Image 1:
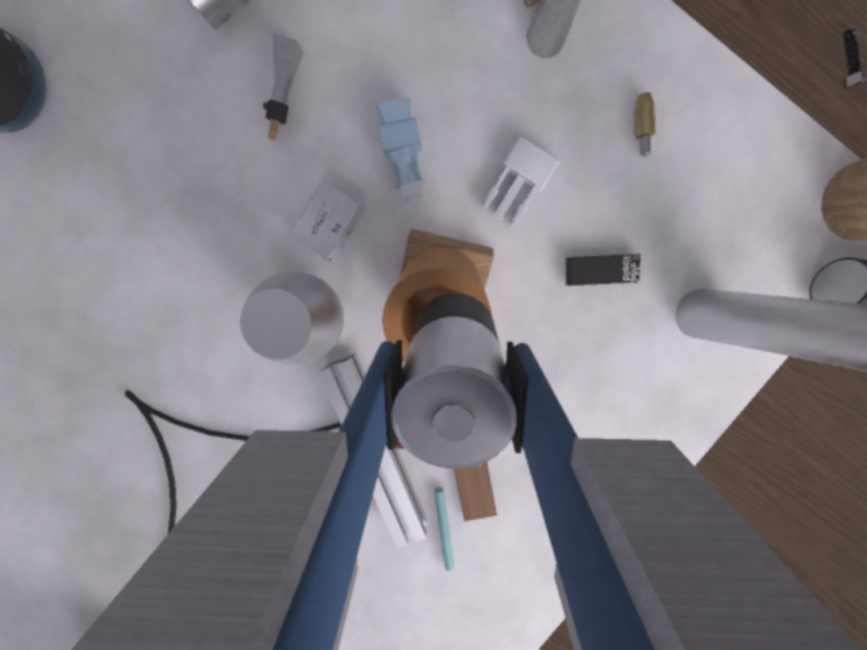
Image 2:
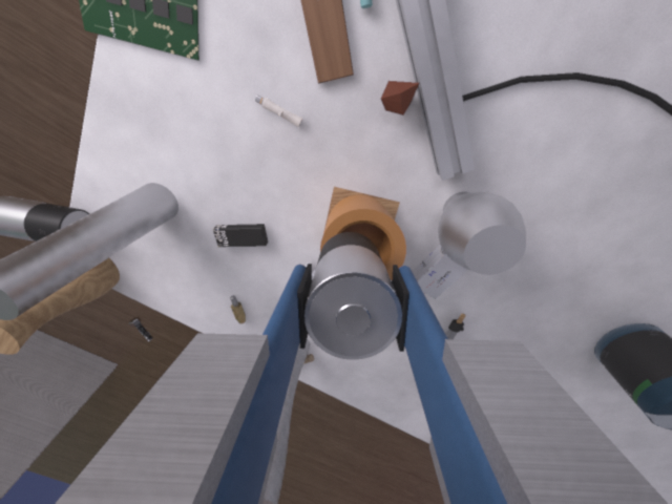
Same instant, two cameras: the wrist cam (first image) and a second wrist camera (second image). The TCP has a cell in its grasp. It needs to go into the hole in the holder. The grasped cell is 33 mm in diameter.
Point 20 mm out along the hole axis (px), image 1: x=435, y=340
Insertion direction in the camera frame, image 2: [0.04, -0.32, 0.95]
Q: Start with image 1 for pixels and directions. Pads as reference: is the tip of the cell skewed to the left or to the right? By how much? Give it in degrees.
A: Right, 1°
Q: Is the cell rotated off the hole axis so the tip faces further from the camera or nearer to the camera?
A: Nearer
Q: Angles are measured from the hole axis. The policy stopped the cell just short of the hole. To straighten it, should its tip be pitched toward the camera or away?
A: Its tip should be pitched away from the camera.
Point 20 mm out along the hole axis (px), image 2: x=365, y=263
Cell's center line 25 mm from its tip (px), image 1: x=454, y=358
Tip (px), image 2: x=349, y=261
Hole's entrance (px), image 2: x=362, y=251
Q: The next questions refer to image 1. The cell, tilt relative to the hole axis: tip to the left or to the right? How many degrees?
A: Right, 1°
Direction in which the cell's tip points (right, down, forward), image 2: [0.02, -0.28, 0.96]
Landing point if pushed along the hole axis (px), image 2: x=349, y=254
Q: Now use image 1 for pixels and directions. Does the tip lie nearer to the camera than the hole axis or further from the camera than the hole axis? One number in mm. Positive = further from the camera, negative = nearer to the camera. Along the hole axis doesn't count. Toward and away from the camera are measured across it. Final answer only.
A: -1.8
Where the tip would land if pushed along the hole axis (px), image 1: x=454, y=320
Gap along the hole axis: 12.6 mm
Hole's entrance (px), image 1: x=436, y=323
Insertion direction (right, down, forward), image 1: [0.05, -0.34, 0.94]
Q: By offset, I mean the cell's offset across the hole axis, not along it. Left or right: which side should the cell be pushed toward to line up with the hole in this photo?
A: left
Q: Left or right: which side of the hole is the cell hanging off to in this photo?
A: right
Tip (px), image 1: x=454, y=330
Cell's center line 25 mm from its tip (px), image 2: x=350, y=278
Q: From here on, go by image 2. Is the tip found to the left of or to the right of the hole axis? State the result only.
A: Left
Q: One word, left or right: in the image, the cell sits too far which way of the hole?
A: left
